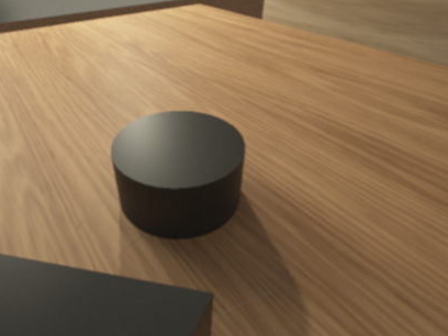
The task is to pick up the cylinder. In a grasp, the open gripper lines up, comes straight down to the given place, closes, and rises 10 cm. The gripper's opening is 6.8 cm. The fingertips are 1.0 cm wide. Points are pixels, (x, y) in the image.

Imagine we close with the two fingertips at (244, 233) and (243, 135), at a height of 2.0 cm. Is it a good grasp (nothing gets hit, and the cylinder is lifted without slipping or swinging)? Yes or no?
No
